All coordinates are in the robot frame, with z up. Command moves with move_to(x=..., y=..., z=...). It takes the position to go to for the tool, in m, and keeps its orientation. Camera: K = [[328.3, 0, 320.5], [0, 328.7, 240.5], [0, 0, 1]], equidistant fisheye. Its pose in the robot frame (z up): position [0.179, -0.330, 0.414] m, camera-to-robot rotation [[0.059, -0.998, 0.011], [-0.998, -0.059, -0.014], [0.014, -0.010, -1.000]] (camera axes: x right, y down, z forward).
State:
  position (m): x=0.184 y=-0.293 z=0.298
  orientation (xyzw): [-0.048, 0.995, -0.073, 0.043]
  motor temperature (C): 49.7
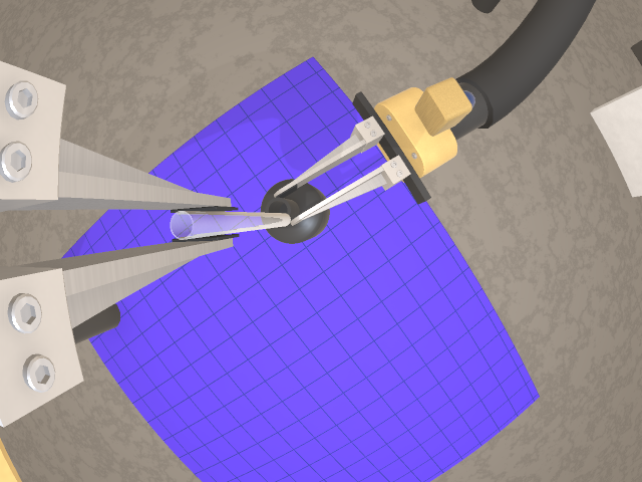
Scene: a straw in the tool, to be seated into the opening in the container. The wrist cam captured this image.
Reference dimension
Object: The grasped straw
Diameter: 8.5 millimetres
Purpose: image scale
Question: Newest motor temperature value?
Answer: 49.7 C
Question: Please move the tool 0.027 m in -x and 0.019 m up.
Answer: move_to(x=0.157, y=-0.293, z=0.317)
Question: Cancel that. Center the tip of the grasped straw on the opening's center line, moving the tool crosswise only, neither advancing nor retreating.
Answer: move_to(x=0.190, y=-0.284, z=0.297)
